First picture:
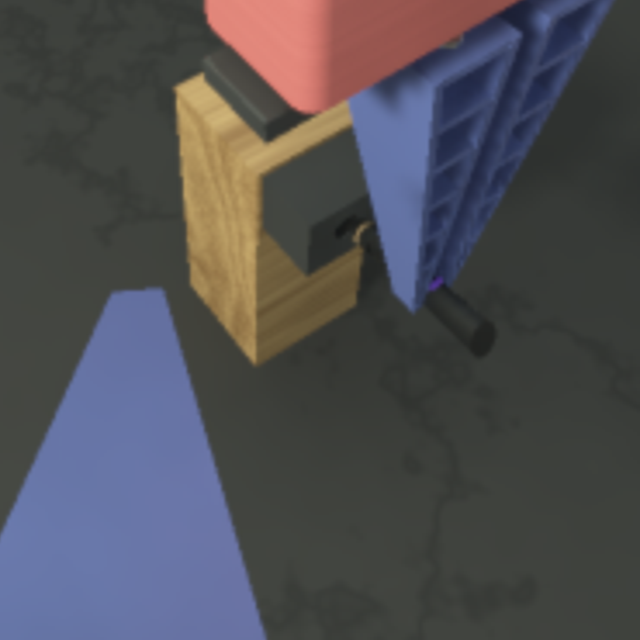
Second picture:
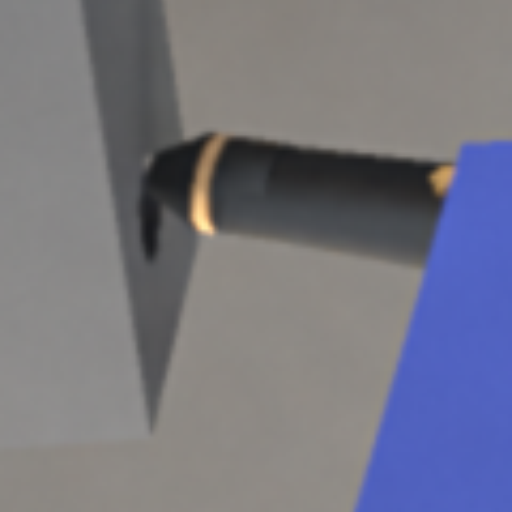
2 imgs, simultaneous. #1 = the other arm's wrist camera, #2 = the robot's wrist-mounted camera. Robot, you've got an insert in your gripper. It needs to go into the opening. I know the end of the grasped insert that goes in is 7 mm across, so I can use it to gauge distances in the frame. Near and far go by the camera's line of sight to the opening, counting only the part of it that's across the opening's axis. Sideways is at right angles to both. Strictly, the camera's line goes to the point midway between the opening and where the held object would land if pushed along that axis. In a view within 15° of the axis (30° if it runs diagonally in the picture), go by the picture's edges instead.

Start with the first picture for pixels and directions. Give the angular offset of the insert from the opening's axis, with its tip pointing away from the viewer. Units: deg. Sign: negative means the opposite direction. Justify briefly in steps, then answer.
If it were straight, the insert would be seen about 65° from end-on
It's seen about 50° from end-on
Its back end leans 65 - 50 = 15° toward the viewer, so its tip points away from the viewer
So: 15
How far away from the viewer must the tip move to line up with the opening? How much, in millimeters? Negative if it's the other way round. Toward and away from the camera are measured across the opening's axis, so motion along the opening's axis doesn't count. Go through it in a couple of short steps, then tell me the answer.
The first picture: tip at [355, 224], opening at [346, 226]
The second picture: tip at [155, 172], opening at [151, 209]
Let g be the gap along the axis, d the offset away from the first picture's camera, and s the offset to the right in the first picture
s ≈ 2.2 mm
In the first picture it looks 1.3 mm out along the axis: 0.9 g + 0.43 d = 1.3
In the second picture it looks -2.6 mm across the axis (down is positive): -0.89 d - 0.45 s = -2.6
Solving: g = 0.6 mm, d = 1.8 mm
So: -1.8
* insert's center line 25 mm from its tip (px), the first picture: [413, 276]
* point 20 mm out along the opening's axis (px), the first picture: [396, 278]
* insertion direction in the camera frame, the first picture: [-0.55, -0.60, 0.58]
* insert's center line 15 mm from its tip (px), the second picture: [341, 201]
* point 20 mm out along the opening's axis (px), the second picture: [412, 190]
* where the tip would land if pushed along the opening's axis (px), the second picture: [147, 173]
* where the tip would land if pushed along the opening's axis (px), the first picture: [354, 223]
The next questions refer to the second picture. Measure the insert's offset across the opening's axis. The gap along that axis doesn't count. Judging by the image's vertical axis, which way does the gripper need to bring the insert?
Down
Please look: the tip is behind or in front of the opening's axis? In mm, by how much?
1.1 mm in front
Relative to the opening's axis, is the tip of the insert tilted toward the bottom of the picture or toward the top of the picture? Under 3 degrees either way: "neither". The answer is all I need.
up
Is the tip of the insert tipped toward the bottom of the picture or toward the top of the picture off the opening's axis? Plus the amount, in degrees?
11 degrees up
